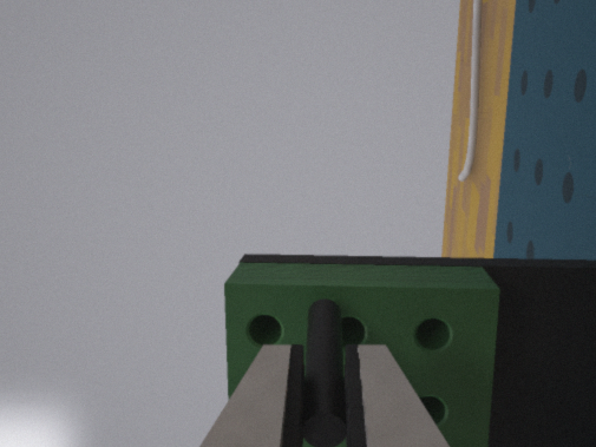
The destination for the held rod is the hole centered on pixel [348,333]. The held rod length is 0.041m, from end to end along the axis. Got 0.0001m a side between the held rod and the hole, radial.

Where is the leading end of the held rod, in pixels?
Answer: (324, 313)
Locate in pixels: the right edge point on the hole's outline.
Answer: (365, 334)
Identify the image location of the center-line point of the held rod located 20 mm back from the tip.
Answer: (324, 362)
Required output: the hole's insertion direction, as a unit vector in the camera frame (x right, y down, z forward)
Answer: [0.05, -0.23, 0.97]
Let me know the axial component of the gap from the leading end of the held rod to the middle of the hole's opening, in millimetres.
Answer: 3.6 mm
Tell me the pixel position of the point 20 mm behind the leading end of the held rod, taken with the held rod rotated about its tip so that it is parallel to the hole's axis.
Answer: (319, 345)
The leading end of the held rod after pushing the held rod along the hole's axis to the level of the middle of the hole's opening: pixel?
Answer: (325, 308)
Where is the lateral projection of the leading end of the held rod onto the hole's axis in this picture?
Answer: (348, 338)
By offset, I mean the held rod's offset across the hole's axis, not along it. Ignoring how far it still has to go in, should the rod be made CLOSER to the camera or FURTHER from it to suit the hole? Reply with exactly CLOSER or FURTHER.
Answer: FURTHER
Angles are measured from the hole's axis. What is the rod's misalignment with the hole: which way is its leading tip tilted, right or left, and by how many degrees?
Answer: Left, 3.8 degrees
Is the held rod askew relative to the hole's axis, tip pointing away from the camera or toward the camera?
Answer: toward
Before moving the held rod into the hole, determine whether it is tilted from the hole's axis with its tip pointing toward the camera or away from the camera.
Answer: toward
